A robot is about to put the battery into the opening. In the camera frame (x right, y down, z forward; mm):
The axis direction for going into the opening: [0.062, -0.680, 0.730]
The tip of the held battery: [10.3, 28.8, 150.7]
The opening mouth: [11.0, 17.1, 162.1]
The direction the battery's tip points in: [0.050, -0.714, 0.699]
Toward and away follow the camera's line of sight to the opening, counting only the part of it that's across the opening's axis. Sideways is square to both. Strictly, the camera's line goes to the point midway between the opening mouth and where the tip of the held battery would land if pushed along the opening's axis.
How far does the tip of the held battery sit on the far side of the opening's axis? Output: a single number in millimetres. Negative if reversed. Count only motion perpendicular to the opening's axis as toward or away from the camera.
1
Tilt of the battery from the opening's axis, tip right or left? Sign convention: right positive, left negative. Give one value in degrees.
-0.6
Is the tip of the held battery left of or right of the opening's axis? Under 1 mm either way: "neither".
neither
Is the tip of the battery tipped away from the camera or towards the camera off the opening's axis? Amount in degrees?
Towards, 2.7 deg
